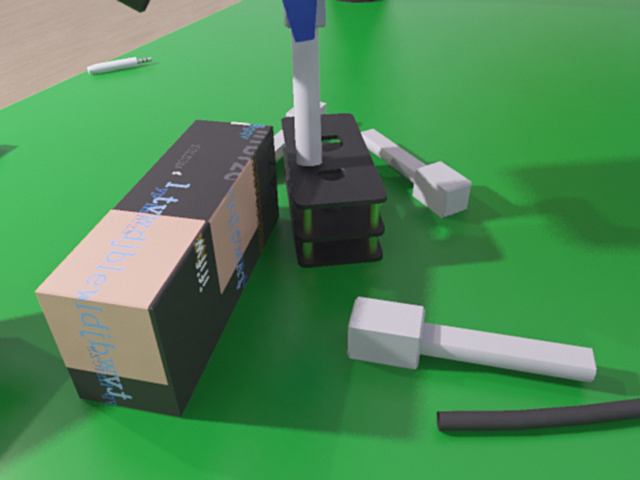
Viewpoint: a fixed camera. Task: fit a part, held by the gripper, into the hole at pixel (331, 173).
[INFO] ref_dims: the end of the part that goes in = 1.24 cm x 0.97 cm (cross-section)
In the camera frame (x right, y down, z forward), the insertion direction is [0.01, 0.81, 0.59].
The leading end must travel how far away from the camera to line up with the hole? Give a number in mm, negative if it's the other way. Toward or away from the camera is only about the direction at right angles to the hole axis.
-8.8

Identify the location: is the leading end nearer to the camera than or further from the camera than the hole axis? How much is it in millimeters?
Further, 8.8 mm

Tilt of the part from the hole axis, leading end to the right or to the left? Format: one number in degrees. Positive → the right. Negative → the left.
1

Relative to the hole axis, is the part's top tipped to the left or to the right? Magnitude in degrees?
Left, 1°

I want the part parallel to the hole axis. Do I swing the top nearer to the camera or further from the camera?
Nearer

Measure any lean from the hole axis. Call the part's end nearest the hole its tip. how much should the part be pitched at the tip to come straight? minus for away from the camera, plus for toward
-14°

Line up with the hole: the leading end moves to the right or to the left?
Right

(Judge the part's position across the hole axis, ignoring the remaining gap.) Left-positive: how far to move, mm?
-10.9 mm
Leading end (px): x=309, y=163
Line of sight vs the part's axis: 75°
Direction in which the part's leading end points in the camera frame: [0.03, 0.92, 0.38]
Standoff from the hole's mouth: 1.0 mm
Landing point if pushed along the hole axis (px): x=309, y=164
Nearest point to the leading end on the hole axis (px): x=331, y=171
